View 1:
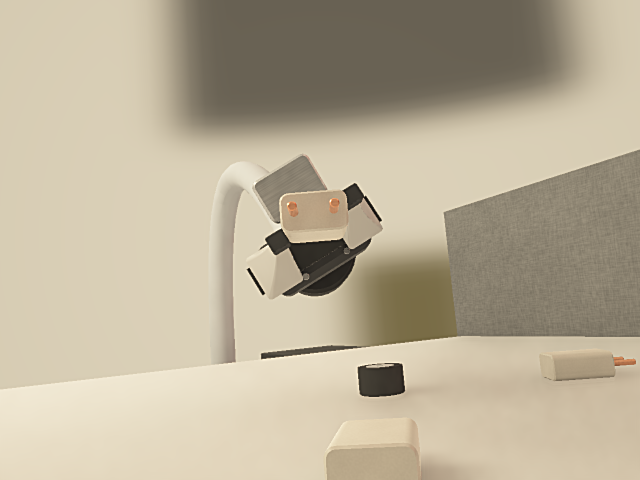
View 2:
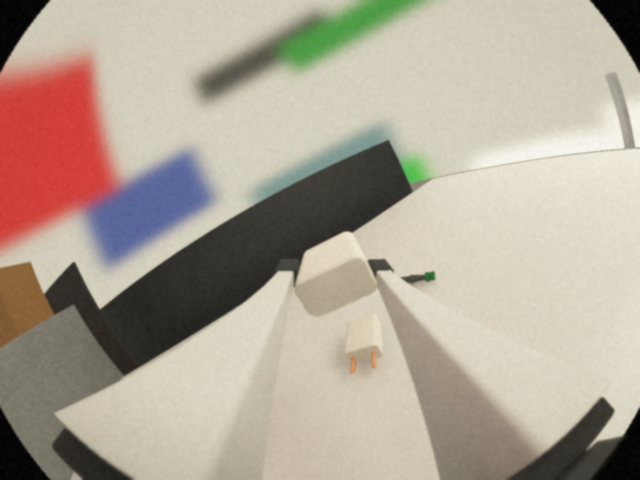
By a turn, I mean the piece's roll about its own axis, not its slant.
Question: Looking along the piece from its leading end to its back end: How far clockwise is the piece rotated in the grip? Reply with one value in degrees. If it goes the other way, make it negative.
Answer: 28

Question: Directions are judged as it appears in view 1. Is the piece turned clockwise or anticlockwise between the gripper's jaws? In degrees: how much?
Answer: 28° clockwise

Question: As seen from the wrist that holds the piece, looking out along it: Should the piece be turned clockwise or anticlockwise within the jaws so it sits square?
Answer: clockwise
